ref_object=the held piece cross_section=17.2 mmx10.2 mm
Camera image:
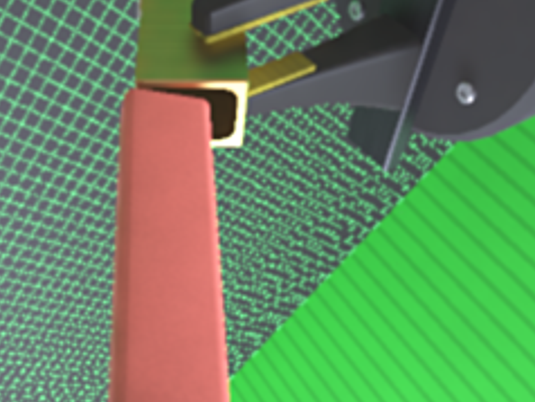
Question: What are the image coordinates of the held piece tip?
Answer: (163, 116)
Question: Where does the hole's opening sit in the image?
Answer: (190, 115)
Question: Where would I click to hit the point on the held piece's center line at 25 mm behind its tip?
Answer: (164, 200)
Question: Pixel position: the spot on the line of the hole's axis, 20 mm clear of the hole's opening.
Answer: (189, 182)
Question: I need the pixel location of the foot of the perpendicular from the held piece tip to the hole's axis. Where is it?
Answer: (190, 120)
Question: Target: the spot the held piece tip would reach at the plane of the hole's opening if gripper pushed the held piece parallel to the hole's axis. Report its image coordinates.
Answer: (163, 111)
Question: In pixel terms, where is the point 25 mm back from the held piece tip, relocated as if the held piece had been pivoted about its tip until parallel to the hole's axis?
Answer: (159, 203)
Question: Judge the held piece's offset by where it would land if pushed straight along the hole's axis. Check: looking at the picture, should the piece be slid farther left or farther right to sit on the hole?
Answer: Farther right
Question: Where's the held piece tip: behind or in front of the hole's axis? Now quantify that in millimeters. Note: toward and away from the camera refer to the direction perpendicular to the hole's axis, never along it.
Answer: 0.6 mm in front
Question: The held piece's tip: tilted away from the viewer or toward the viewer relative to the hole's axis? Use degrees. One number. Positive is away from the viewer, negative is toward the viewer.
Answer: 1.7
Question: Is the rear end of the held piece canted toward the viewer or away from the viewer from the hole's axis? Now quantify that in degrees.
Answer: 1.7° toward
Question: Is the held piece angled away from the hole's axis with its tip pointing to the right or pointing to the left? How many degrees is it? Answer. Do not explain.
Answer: 2.3° left
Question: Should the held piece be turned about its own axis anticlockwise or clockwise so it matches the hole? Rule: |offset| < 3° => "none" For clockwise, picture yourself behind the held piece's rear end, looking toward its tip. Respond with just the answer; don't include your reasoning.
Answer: Anticlockwise
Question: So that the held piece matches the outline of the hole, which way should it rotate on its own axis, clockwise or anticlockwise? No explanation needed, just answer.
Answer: Anticlockwise
